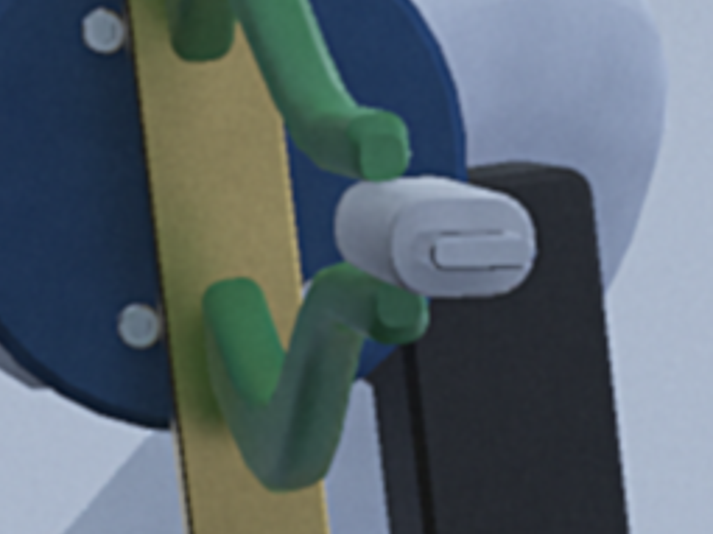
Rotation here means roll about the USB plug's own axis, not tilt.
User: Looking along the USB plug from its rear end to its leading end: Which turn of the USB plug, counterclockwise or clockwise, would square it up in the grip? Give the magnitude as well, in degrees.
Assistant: clockwise, 6.4°
